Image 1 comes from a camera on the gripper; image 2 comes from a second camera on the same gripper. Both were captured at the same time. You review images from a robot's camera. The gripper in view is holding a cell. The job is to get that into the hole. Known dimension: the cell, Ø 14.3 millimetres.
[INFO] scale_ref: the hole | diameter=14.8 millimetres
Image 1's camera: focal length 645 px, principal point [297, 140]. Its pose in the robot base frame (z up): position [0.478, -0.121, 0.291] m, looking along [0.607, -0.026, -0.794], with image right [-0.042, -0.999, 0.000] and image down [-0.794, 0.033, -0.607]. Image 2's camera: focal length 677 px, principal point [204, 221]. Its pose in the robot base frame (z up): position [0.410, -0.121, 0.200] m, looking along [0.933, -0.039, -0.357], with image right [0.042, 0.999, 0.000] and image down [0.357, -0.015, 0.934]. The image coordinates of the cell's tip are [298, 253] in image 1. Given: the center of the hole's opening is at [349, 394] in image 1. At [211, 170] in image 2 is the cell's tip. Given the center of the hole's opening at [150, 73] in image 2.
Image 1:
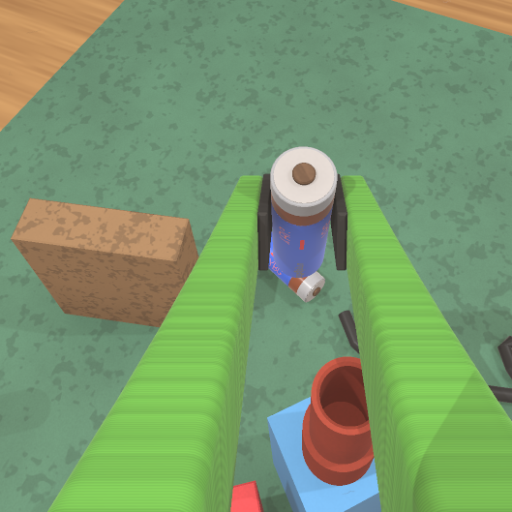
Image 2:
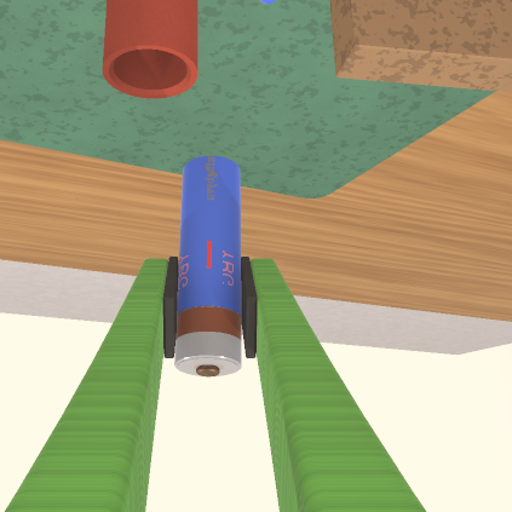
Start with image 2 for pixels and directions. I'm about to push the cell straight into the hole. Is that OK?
No. Tilt the cell's back end 8° away from the camera, pivoting on its tip. Move the cell 13.8 mm left and 36.7 mm toward the camera. Then guide it straight in.
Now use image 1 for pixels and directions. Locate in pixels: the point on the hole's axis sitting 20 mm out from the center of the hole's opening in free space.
[354, 368]
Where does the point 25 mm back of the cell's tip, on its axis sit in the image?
[300, 219]
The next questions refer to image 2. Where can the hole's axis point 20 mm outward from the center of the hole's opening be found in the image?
[147, 164]
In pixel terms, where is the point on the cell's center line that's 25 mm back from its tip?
[210, 261]
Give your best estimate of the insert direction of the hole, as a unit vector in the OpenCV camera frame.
[0.00, -0.93, 0.36]
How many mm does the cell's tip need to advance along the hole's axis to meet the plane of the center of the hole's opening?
3.9 mm
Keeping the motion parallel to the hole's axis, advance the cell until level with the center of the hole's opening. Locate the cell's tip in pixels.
[211, 156]
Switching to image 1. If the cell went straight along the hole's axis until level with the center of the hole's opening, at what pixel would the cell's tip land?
[298, 259]
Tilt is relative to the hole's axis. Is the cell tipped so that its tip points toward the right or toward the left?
Its tip points toward the left.
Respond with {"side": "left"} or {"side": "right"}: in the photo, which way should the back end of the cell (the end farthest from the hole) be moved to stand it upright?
{"side": "left"}
